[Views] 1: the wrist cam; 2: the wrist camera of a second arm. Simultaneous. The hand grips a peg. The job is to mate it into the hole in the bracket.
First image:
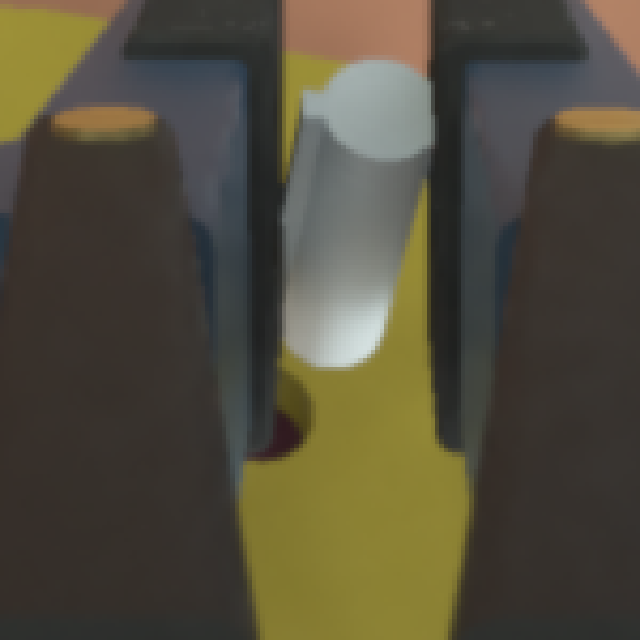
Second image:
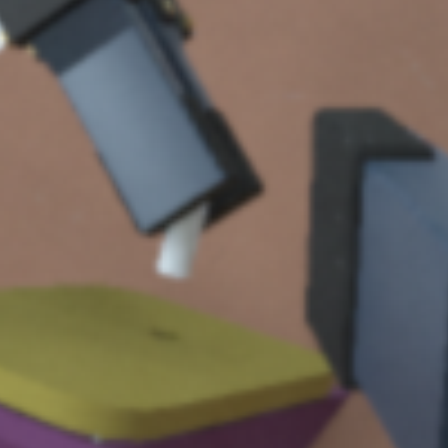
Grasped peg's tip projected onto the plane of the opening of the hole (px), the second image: (158, 336)
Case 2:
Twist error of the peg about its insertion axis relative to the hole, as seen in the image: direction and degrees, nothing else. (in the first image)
counterclockwise 6.9°
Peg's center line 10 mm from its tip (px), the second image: (184, 231)
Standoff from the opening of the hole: 0.0152 m
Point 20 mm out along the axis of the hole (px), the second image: (185, 252)
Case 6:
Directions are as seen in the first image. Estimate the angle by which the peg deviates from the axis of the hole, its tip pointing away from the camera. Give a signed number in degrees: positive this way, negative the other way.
0.0
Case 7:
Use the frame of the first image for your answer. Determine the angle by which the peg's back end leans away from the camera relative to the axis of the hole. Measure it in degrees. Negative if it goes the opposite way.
0.0
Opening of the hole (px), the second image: (165, 335)
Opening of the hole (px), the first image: (260, 412)
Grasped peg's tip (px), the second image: (173, 273)
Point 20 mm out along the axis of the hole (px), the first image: (288, 278)
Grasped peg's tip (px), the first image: (330, 320)
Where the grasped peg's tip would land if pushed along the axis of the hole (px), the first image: (305, 418)
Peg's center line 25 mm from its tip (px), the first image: (379, 123)
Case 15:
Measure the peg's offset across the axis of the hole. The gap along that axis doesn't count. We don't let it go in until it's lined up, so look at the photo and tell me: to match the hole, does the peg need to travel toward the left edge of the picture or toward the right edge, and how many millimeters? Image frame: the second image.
Toward the right edge, 1.6 mm
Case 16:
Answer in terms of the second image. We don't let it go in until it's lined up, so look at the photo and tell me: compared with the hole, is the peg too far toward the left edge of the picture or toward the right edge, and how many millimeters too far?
Toward the left edge, 1.6 mm
